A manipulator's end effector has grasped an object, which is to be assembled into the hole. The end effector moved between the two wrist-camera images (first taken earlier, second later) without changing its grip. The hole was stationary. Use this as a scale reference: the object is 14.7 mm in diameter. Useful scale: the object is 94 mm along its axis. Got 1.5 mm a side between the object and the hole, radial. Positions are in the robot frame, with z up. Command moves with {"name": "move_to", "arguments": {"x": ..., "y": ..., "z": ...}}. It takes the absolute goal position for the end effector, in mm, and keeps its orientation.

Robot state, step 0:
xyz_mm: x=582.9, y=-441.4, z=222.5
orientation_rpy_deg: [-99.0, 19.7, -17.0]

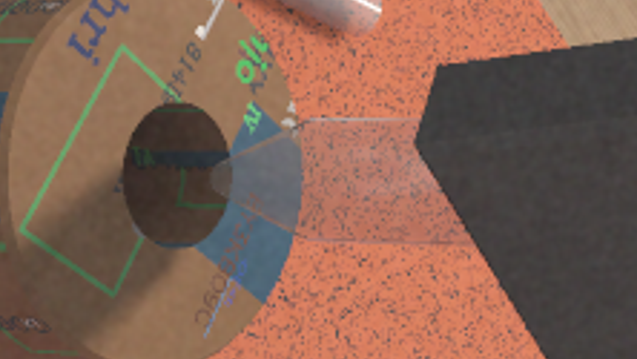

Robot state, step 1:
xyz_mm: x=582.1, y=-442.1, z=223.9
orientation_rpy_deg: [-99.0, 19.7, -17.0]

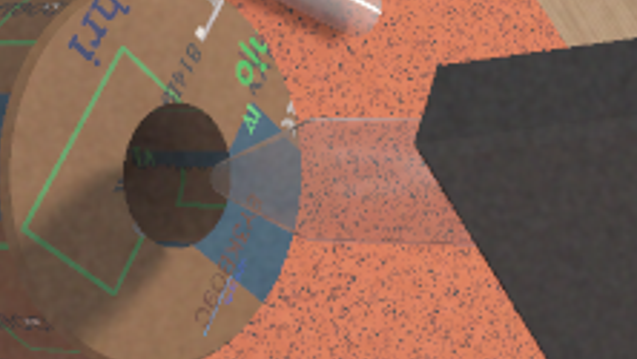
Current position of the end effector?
x=582.1, y=-442.1, z=223.9
